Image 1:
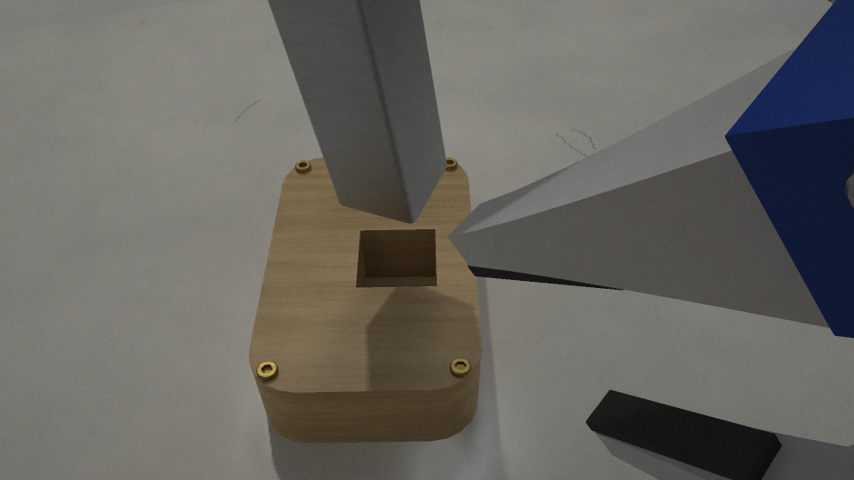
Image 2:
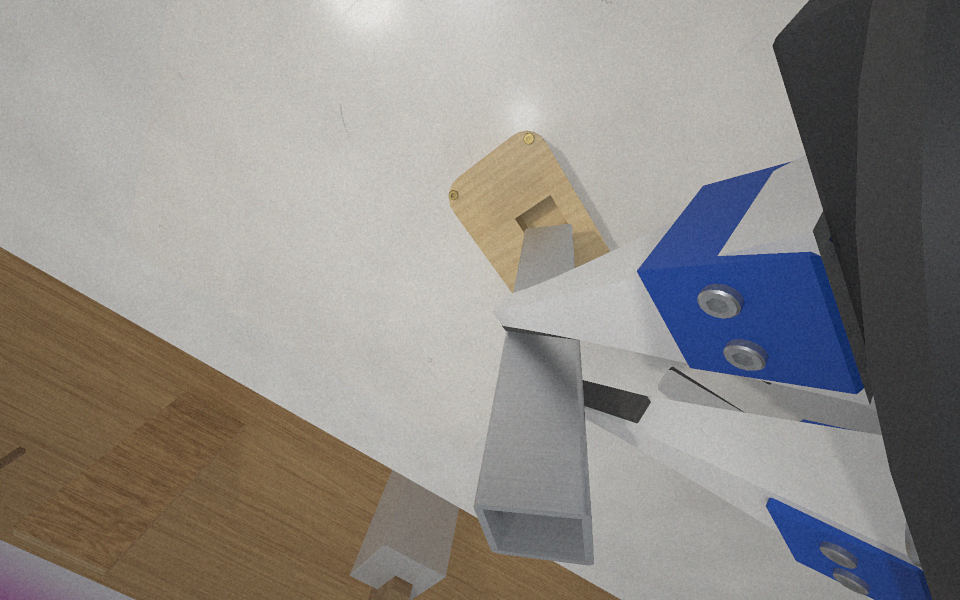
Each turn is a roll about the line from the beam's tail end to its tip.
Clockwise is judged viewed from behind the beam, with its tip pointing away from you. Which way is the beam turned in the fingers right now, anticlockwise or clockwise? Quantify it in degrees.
clockwise, 25.1 degrees
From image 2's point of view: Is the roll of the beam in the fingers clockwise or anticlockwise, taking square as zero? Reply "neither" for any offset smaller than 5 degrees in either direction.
clockwise
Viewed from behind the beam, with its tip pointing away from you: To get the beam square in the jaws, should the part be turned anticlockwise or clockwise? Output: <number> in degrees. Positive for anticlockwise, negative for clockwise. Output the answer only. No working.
+25.1
